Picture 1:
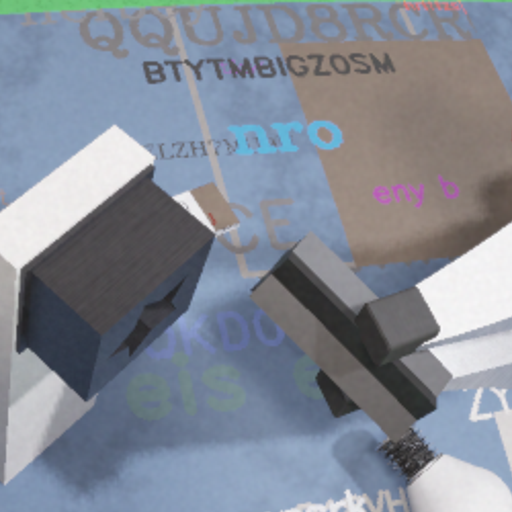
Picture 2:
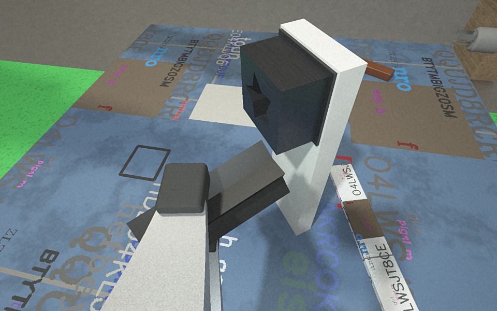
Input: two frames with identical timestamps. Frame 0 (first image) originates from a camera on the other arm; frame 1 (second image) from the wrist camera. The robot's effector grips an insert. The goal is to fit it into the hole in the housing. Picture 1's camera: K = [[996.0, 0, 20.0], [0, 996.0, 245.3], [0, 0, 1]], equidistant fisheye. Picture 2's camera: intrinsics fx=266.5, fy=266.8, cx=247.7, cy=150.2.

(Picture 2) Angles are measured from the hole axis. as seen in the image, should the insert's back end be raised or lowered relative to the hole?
it should be raised.
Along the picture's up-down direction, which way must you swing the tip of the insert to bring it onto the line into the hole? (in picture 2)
Downward
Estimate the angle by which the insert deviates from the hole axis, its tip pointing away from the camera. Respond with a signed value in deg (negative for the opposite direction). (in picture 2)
-8
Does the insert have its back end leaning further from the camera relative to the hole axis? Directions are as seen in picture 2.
Yes
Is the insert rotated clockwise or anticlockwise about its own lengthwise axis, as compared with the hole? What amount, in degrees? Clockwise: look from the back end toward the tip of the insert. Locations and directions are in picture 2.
0°
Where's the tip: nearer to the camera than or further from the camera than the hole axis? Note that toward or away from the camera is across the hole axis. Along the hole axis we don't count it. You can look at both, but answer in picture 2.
Nearer
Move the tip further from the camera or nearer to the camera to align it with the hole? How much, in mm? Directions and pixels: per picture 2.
Further, 21.5 mm
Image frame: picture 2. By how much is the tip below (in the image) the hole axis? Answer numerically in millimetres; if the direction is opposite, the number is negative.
24.2
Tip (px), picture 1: (276, 265)
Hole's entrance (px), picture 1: (149, 321)
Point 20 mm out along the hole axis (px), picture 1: (217, 382)
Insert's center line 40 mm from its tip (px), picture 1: (396, 385)
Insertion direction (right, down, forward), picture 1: [-0.69, -0.63, 0.36]
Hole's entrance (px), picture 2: (258, 101)
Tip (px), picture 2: (272, 164)
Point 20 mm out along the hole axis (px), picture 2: (214, 116)
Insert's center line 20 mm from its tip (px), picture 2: (223, 195)
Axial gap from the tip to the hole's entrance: 10.7 mm
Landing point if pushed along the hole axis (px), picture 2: (299, 153)
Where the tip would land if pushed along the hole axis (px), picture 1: (242, 236)
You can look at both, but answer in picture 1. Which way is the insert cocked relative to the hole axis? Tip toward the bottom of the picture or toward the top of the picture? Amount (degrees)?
Up, 4°
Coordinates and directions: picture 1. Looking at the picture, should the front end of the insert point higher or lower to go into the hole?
lower
